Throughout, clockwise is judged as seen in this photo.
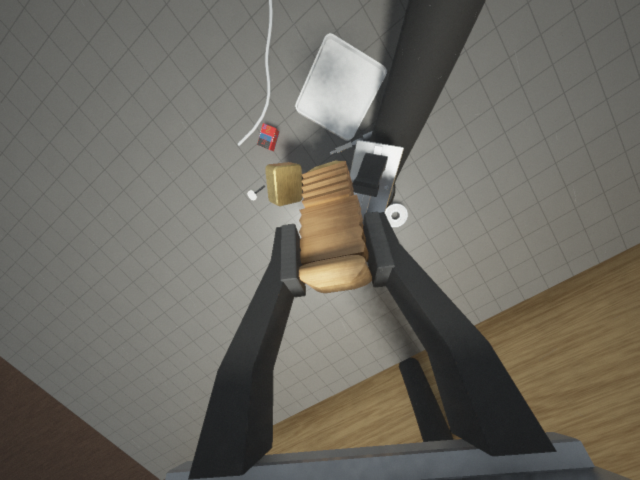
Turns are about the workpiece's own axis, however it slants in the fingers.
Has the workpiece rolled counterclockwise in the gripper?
Yes
